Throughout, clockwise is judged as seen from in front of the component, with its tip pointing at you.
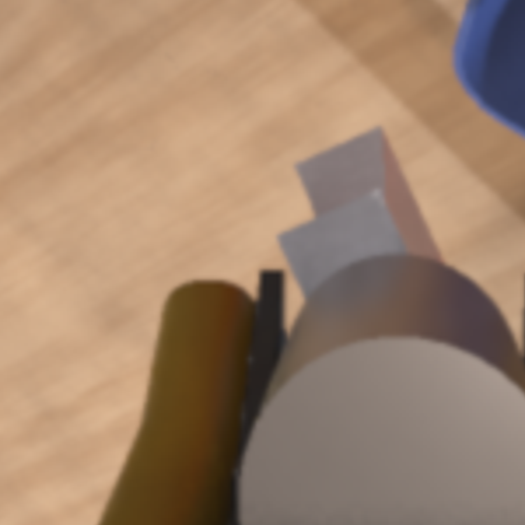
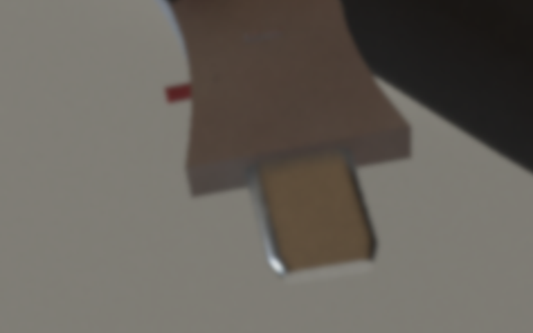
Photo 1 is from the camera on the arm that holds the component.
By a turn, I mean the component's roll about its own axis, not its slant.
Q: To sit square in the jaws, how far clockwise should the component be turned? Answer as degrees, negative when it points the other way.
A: -25
